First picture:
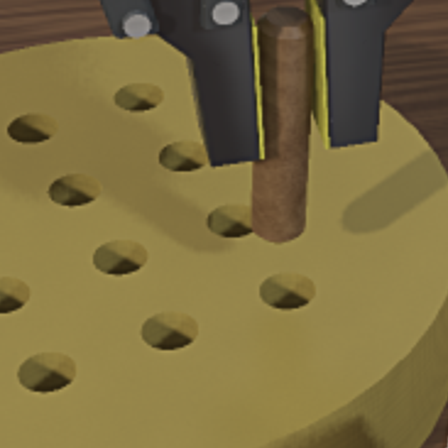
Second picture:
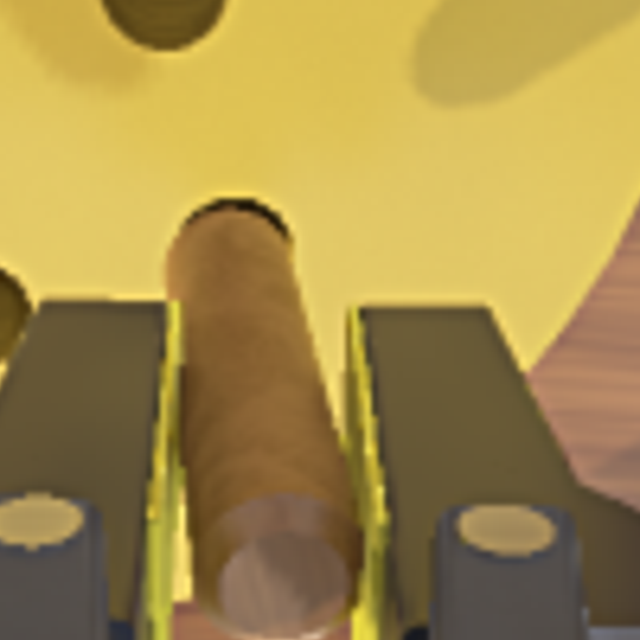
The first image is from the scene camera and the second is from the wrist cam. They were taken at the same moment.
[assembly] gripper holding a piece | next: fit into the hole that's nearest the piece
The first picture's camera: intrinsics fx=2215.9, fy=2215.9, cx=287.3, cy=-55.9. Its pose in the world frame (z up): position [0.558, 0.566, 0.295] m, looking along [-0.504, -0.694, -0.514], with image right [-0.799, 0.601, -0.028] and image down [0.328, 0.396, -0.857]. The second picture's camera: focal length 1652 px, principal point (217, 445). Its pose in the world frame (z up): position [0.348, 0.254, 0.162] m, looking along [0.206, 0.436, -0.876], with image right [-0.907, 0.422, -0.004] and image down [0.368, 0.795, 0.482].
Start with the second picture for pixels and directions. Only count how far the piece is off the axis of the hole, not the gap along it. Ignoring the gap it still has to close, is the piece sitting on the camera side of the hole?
Yes
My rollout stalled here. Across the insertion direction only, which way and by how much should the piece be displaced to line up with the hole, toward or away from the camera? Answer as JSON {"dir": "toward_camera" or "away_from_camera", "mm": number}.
{"dir": "away_from_camera", "mm": 3.9}
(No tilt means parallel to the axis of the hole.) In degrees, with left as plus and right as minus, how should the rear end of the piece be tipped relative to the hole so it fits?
+4°
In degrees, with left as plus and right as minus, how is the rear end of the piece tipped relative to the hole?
-4°
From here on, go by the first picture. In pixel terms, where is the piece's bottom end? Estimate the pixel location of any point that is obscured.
(277, 231)
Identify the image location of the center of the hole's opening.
(287, 290)
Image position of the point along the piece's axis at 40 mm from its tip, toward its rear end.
(285, 50)
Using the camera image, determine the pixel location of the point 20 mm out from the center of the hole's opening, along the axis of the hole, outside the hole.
(284, 205)
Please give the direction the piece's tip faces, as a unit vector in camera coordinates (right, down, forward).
[-0.04, 0.86, 0.50]
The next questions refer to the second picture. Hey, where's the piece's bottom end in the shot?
(226, 262)
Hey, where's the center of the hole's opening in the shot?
(234, 254)
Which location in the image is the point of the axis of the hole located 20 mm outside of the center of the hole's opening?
(235, 353)
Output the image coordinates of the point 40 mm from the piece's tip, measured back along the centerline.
(272, 521)
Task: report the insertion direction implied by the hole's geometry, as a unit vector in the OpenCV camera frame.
[0.00, -0.48, 0.88]
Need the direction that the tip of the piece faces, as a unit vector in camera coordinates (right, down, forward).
[-0.06, -0.48, 0.87]
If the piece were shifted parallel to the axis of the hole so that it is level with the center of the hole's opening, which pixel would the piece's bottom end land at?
(226, 212)
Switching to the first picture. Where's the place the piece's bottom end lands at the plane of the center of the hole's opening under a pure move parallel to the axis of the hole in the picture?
(279, 278)
